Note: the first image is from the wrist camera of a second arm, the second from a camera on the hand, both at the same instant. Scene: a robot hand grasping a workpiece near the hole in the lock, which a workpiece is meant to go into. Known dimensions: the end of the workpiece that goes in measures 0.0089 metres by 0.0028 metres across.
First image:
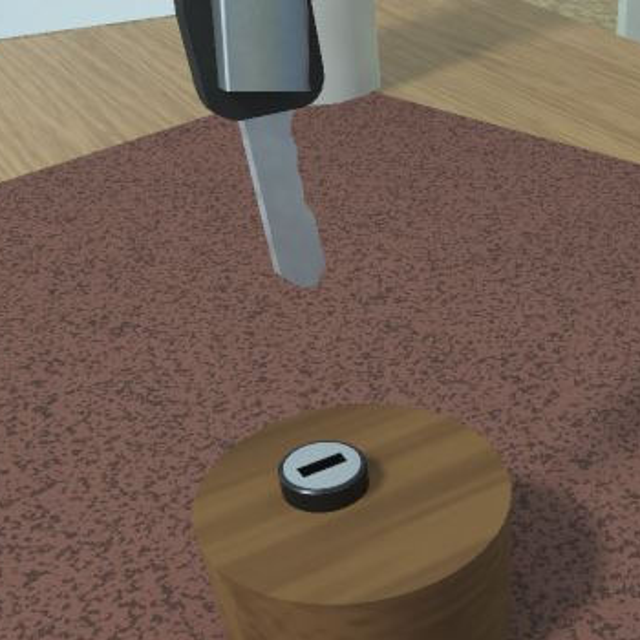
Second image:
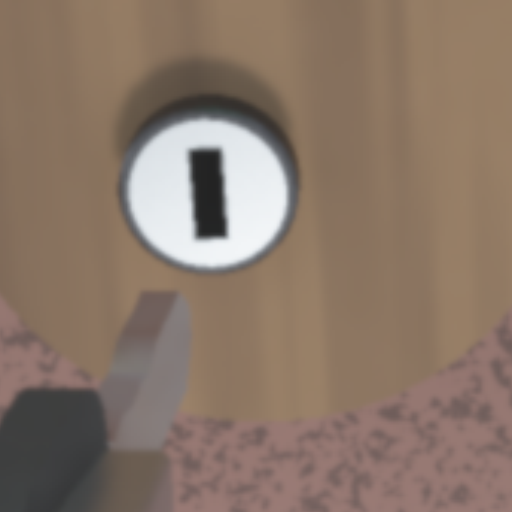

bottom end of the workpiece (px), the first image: [306, 283]
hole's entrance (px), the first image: [322, 465]
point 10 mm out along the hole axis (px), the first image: [314, 422]
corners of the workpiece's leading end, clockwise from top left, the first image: [295, 283], [310, 279], [317, 283], [302, 288]
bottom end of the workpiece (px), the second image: [172, 319]
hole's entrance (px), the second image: [208, 194]
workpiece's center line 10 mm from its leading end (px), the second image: [143, 377]
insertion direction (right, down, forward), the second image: [-0.11, -0.35, 0.93]
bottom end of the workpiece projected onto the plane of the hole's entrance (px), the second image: [207, 167]
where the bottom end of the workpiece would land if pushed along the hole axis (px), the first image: [335, 460]

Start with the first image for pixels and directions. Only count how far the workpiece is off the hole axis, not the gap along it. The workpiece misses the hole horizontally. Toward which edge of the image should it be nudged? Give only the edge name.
left

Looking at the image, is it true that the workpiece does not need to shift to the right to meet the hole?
Yes

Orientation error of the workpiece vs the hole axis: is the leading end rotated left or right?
right

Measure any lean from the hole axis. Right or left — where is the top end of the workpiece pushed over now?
It is pushed over to the left.

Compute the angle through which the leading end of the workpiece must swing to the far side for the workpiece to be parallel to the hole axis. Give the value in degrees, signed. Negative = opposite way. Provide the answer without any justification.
+6

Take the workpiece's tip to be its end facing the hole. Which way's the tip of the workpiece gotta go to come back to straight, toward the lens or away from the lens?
Away

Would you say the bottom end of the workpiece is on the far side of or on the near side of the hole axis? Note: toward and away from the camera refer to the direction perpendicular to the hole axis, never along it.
far side

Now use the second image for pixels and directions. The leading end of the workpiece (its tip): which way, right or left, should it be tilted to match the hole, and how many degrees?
Left, 6°

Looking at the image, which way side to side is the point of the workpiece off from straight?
Right
